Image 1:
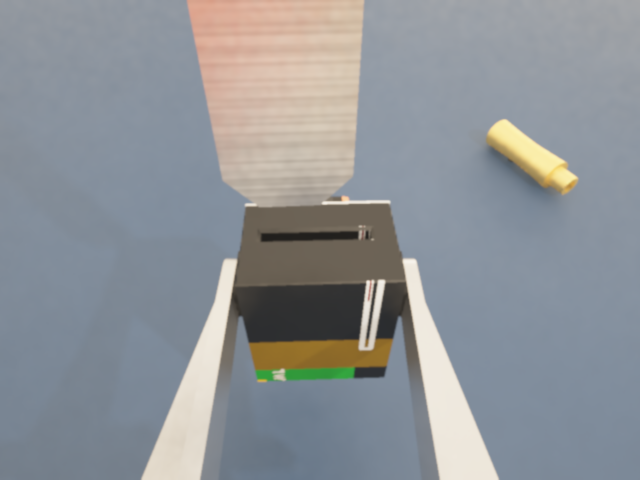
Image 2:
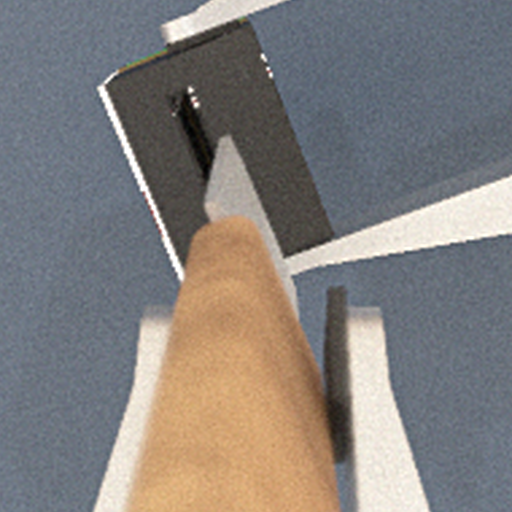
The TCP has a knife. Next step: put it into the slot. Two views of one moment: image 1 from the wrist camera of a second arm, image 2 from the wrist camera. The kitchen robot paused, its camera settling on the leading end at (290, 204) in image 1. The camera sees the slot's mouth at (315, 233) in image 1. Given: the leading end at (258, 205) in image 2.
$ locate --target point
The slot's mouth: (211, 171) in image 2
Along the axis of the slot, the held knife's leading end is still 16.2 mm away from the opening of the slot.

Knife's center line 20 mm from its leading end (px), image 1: (284, 126)
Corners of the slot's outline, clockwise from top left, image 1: (260, 230), (370, 228), (371, 236), (259, 239)
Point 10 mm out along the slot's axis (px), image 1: (315, 205)
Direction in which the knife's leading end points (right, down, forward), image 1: [0.00, 0.72, 0.70]
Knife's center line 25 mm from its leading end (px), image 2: (258, 240)
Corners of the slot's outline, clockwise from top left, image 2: (171, 99), (188, 92), (249, 242), (233, 248)
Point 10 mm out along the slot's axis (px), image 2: (210, 181)
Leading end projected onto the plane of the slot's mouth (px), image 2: (255, 188)
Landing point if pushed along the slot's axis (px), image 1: (293, 252)
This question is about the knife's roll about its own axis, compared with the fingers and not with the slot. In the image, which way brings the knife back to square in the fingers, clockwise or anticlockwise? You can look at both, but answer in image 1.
clockwise
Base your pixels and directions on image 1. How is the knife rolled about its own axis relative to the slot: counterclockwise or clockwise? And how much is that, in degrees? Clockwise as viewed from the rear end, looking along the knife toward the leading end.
1° counterclockwise
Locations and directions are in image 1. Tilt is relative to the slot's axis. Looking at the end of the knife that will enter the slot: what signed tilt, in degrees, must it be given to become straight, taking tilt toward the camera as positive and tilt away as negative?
-2°
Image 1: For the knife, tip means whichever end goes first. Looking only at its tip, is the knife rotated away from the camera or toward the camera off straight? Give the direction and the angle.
Toward the camera, 2°
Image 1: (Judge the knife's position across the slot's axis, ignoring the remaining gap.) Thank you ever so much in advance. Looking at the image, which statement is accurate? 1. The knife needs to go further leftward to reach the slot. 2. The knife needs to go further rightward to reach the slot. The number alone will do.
2
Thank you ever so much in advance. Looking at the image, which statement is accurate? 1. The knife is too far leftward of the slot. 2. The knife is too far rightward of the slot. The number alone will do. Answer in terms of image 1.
1
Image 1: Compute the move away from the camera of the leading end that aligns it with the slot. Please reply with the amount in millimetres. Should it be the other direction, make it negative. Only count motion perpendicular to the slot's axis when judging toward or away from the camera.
+6.2
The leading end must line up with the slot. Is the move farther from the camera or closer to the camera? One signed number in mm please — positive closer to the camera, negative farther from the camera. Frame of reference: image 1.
-6.2
